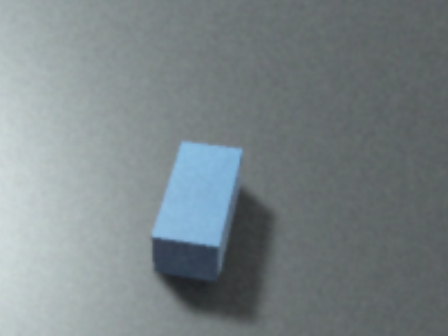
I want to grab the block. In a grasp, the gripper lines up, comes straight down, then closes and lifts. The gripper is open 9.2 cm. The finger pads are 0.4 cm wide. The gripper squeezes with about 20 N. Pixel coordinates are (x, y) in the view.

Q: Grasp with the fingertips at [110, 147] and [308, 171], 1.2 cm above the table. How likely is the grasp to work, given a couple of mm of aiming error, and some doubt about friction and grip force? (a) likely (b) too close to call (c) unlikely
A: b
